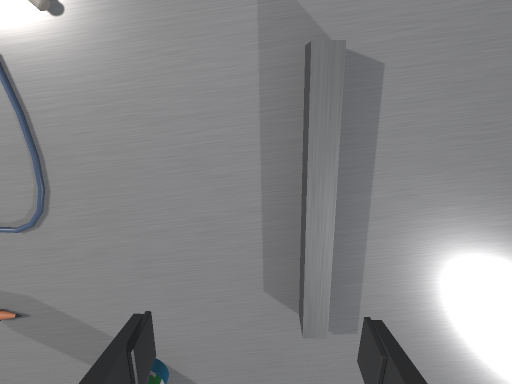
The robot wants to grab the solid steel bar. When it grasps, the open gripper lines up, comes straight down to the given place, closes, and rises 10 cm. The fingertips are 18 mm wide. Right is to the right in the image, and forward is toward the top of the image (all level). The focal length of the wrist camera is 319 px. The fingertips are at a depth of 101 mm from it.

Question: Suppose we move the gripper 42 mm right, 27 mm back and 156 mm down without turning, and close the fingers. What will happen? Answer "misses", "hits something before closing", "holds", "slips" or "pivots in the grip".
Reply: holds
